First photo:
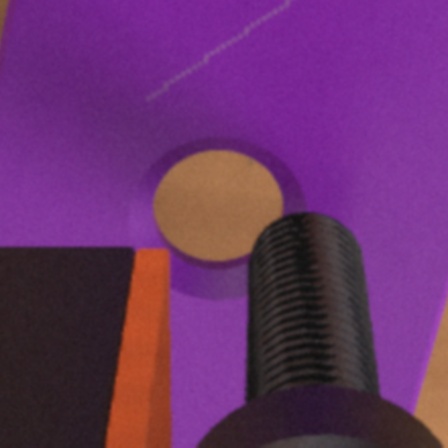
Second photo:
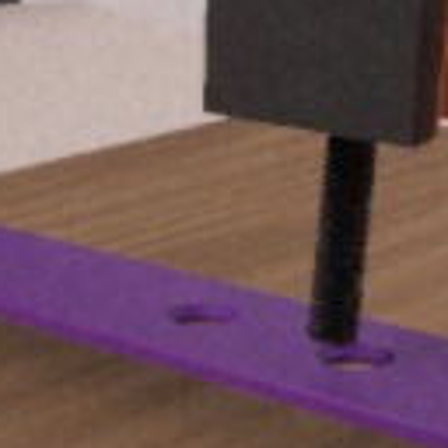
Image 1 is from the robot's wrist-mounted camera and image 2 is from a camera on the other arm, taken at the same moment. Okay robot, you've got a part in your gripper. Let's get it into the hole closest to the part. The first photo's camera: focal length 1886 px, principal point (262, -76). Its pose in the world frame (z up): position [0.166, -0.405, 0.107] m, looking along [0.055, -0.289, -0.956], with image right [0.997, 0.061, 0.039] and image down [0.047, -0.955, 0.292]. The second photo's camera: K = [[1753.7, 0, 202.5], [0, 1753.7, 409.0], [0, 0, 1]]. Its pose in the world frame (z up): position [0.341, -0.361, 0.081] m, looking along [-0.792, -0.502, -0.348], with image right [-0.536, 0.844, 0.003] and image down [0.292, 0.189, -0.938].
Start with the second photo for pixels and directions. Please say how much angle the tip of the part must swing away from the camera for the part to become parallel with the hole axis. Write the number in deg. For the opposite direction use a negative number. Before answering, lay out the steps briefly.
If it were straight, the part would be seen about 72° from end-on
It's seen about 73° from end-on
Its rear end leans 73 - 72 = 1° farther from the camera, so its tip points closer to the camera
Answer: +1
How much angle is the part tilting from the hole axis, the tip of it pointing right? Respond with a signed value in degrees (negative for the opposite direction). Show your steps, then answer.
Tip at (332, 338)
20 mm back along its center line: (349, 162)
If it were straight, that would be at (337, 162)
The difference has a component of 12.4 px right
At about 9.26 px/mm, that's 12.4 / 9.26 = 1.3 mm
Its rear end leans asin(1.3 / 20) = 4° that way, so its tip points left
Answer: -4
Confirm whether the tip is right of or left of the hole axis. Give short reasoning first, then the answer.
Tip at (332, 338), hole at (355, 355)
Gap along the axis ≈ 3.2 mm
Pushed straight in, it lands at (331, 365)
Its miss has a component of 23.4 px left
Scale that way ≈ 8.82 px/mm
Offset = 23.4 / 8.82 = 2.7 mm
Answer: Left
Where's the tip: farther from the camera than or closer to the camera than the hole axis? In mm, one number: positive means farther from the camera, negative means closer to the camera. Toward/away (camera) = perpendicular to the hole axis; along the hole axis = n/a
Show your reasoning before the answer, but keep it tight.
The second photo: tip at (332, 338), hole at (355, 355)
The first photo: tip at (305, 262), hole at (218, 219)
Let g be the gap along the axis, d the offset away from the second photo's camera, and s the offset to the right in the second photo
s ≈ -2.7 mm
In the second photo it looks 1.9 mm out along the axis: 0.95 g + 0.32 d = 1.9
In the first photo it looks 4.4 mm across the axis (right is positive): -0.92 d - 0.38 s = 4.4
Solving: g = 3.2 mm, d = -3.7 mm
Answer: -3.7
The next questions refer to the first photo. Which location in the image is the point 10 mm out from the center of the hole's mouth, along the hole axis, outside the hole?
(222, 312)
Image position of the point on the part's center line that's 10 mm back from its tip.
(310, 352)
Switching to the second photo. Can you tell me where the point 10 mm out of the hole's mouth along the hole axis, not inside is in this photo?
(358, 271)
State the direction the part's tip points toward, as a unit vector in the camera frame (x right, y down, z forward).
[-0.07, 0.94, 0.34]
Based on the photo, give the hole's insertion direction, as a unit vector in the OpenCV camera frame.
[0.00, 0.94, 0.35]
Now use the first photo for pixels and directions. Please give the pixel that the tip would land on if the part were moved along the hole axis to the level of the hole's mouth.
(301, 234)
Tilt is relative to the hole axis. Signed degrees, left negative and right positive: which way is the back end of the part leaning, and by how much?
-2°
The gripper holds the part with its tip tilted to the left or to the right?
The tip is tilted to the right.
